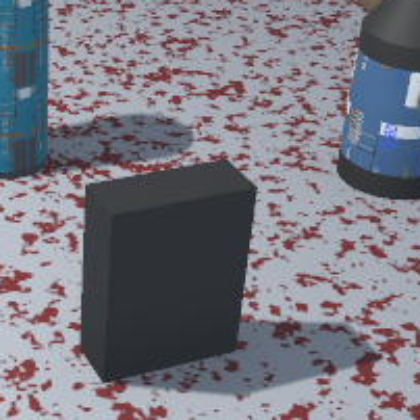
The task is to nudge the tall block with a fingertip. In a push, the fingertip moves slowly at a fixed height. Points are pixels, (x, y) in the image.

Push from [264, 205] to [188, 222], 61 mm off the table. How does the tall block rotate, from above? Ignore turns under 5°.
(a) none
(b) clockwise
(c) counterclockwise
c
